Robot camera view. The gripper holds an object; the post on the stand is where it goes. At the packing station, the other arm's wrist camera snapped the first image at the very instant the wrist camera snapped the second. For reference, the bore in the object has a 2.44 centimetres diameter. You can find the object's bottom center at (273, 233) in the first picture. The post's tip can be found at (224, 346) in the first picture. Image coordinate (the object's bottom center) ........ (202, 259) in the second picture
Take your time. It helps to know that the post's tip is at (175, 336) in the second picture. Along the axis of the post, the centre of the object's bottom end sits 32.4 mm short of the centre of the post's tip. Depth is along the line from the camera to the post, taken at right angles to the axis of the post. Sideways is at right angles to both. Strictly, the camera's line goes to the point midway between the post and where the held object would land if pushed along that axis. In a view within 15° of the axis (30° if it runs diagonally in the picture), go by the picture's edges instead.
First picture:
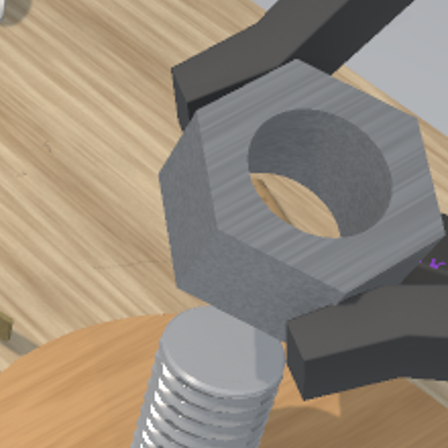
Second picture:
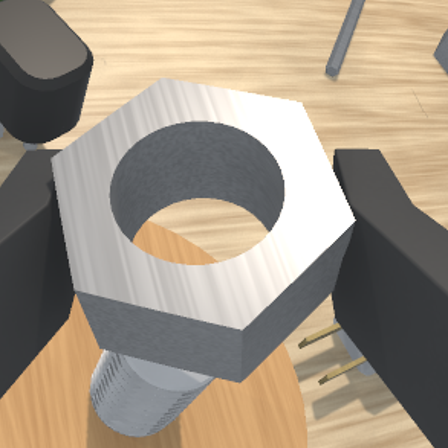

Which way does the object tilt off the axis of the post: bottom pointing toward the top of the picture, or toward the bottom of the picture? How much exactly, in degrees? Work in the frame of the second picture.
down, 1°
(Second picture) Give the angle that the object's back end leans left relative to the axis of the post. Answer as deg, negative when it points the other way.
19
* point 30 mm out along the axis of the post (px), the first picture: (261, 228)
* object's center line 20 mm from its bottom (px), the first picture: (319, 173)
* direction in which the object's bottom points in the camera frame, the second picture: [0.00, 0.55, 0.83]
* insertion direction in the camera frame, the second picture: [-0.32, 0.52, 0.80]
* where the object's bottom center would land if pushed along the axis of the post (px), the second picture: (156, 332)
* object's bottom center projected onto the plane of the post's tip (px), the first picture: (232, 361)
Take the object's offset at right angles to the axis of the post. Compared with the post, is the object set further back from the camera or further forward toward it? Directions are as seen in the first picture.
Further forward
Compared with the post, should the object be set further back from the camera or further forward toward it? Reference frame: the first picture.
Further back
